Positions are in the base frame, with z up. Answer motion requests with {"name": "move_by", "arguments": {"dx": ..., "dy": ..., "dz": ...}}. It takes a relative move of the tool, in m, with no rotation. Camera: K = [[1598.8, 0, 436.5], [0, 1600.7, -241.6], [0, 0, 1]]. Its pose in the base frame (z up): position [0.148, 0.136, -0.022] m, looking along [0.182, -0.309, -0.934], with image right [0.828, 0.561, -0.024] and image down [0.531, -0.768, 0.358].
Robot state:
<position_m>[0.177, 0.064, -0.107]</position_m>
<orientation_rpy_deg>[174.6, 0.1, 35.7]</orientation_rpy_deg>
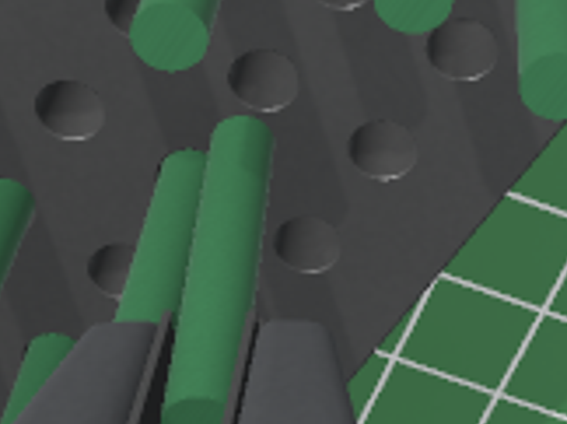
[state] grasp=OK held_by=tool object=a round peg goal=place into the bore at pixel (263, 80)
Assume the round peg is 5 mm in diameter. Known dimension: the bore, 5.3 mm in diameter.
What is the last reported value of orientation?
[174.6, 0.1, 35.7]
